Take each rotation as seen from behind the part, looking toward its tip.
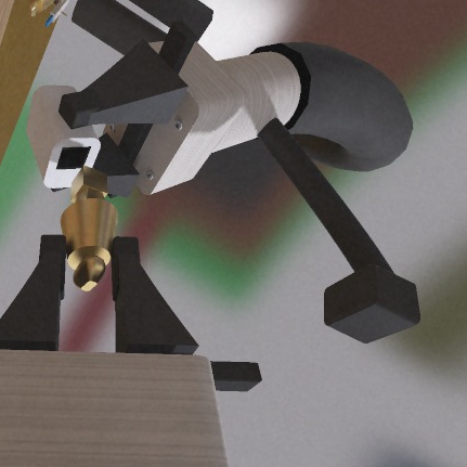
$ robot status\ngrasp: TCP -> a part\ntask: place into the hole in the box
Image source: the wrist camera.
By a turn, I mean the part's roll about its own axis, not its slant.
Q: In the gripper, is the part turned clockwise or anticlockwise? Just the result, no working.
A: clockwise
